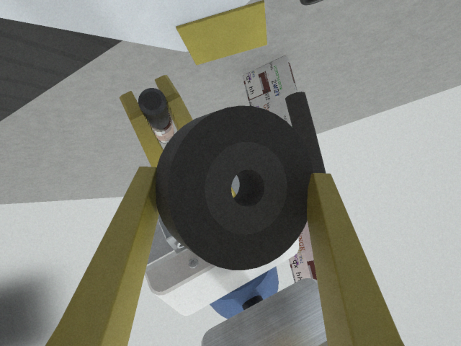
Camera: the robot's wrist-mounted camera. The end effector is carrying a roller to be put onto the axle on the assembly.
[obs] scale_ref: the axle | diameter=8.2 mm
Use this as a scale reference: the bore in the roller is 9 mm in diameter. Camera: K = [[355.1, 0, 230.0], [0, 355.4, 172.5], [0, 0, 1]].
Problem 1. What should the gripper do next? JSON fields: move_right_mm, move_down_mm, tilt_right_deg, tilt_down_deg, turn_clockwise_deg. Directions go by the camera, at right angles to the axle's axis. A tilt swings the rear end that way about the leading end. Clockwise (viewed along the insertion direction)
{"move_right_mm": -20.2, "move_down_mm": -24.4, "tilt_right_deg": -17, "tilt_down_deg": -1, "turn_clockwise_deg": 0}
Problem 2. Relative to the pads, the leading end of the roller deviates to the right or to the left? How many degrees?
25.7 deg left
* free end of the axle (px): (151, 100)
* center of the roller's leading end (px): (224, 185)
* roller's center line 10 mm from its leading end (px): (241, 187)
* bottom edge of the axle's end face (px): (151, 110)
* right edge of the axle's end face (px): (161, 101)
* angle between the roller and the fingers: 46.5 deg
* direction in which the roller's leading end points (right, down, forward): [-0.42, -0.03, 0.91]
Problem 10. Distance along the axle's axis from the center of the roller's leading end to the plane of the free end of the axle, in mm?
Unclear when looking along the axis: about 7 to 19 mm. A look from the side would help.
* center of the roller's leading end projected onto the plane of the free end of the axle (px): (220, 183)
